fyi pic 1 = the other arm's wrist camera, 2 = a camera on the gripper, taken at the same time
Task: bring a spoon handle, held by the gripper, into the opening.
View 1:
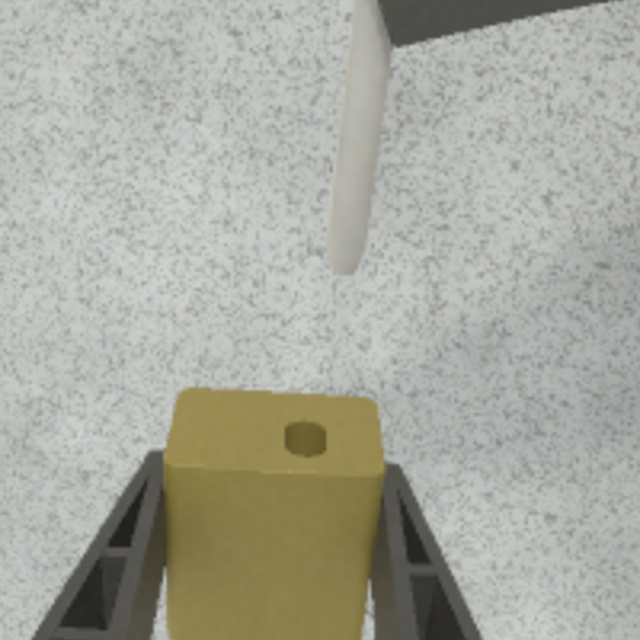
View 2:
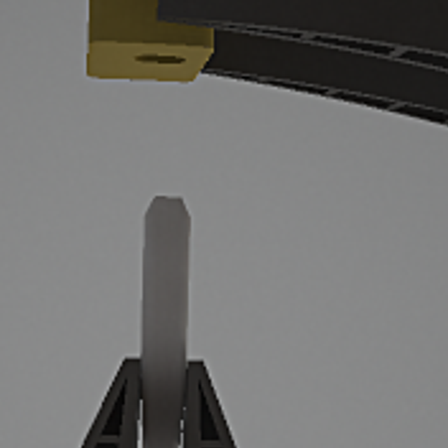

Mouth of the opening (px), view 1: (305, 438)
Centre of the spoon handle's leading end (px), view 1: (342, 267)
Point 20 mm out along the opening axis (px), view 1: (314, 323)
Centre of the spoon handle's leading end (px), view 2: (167, 197)
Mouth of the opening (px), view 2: (159, 59)
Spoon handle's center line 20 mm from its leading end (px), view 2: (165, 294)
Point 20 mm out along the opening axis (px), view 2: (156, 151)
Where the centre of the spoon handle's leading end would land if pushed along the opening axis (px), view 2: (173, 56)
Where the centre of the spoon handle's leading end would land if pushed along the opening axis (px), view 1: (326, 447)
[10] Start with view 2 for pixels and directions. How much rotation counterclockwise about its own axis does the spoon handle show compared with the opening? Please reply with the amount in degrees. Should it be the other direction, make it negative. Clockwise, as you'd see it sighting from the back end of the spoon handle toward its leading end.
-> +1
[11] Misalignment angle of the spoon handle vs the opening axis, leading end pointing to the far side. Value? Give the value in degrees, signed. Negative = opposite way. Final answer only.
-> +2
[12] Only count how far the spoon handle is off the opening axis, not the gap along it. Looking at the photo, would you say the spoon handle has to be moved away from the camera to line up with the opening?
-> Yes
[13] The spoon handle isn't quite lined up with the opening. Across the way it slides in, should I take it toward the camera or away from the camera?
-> away
